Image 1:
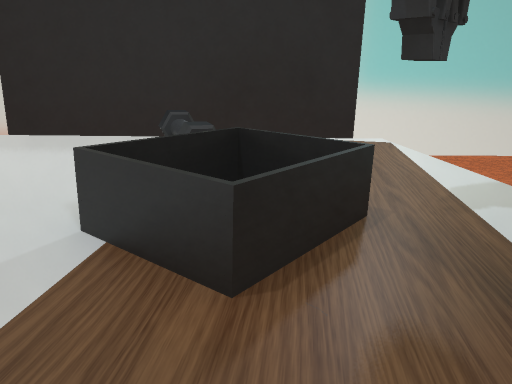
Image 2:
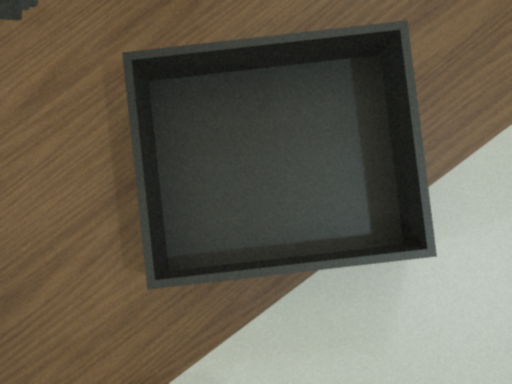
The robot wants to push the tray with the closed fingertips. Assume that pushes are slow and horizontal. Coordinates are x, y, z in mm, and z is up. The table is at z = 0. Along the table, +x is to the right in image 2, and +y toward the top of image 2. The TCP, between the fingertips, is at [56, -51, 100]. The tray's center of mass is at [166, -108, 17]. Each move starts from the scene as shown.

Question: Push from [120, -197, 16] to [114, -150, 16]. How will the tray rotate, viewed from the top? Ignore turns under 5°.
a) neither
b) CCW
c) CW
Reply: c

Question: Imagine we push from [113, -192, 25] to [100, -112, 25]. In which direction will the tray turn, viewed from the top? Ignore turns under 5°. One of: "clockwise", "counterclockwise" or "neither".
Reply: clockwise

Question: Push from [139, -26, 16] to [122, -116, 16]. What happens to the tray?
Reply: It slides, and turns counterclockwise by about 30° (seen from above).

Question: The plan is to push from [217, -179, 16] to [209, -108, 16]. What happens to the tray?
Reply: It slides, and turns counterclockwise by about 25° (seen from above).

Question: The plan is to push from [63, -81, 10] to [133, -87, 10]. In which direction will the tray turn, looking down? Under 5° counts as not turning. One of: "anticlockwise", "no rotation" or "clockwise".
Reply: clockwise

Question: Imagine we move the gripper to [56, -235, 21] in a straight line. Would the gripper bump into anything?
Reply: Yes.

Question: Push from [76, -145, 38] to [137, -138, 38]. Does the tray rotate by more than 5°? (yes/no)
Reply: yes
